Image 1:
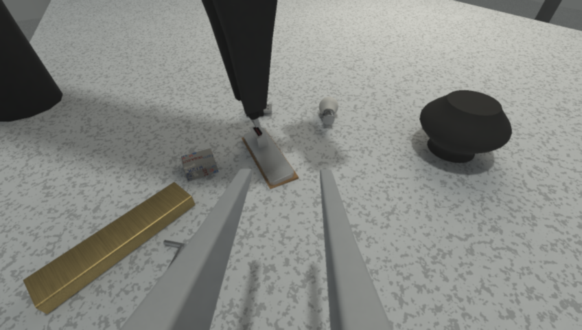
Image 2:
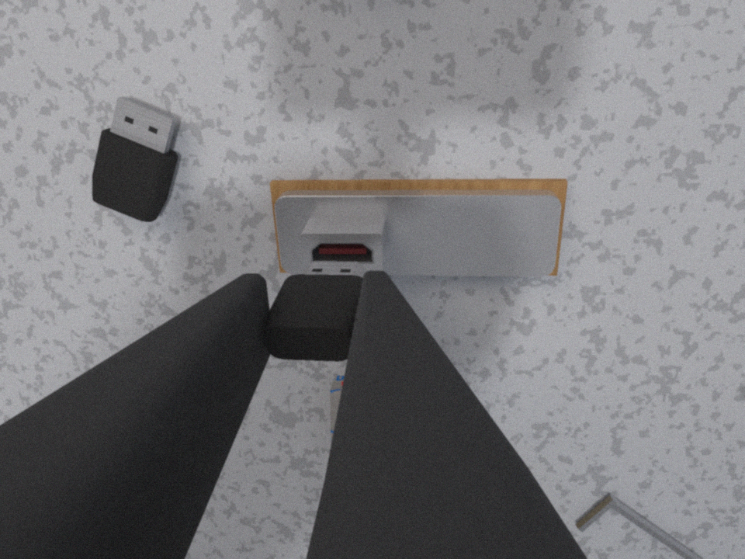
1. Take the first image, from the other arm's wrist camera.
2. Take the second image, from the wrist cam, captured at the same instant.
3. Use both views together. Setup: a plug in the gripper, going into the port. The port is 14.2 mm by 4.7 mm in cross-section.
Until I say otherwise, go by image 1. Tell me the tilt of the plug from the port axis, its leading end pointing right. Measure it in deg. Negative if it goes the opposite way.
5
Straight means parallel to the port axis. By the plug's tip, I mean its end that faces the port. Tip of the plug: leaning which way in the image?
Right
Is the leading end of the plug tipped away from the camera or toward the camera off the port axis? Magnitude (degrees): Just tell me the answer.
Toward, 2°
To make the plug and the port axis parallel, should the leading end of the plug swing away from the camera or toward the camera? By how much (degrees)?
Away, 2°
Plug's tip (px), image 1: (255, 122)
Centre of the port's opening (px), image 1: (257, 131)
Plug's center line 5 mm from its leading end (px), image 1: (254, 118)
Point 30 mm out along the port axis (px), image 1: (250, 102)
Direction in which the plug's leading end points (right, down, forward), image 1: [0.20, 0.69, 0.70]
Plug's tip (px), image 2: (336, 269)
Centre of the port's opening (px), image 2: (341, 252)
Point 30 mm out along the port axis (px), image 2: (319, 316)
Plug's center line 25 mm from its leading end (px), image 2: (310, 336)
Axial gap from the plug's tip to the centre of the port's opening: 9.3 mm
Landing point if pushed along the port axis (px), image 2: (341, 252)
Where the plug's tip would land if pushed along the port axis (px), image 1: (257, 131)
